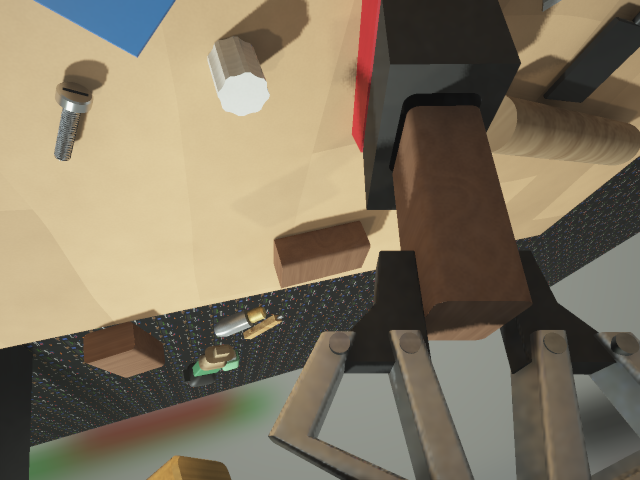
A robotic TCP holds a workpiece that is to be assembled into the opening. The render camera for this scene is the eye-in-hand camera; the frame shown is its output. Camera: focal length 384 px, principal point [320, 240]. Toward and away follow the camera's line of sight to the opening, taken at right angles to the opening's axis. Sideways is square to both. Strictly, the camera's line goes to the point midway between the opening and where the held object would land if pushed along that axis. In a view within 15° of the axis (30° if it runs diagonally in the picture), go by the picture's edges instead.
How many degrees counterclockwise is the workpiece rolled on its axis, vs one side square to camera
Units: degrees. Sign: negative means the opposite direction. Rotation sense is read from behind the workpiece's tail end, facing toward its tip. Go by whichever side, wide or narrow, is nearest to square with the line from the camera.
-20

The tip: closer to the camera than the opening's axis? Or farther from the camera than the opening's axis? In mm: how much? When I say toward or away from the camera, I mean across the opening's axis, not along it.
Farther, 3 mm

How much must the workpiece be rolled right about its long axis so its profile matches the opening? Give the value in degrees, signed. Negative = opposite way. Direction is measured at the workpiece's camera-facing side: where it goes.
0

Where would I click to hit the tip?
[431, 146]

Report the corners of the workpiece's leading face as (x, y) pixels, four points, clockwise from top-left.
[408, 106], [483, 105], [450, 178], [391, 179]

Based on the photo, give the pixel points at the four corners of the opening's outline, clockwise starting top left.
[404, 93], [486, 92], [450, 172], [387, 172]

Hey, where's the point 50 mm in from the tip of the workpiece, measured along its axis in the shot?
[458, 299]

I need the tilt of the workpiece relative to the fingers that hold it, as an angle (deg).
5°

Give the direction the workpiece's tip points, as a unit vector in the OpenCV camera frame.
[0.00, -0.88, 0.48]

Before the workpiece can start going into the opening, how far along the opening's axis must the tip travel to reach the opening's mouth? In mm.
1 mm

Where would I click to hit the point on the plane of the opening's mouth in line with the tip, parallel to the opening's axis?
[431, 143]

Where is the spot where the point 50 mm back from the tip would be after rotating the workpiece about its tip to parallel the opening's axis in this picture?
[458, 299]
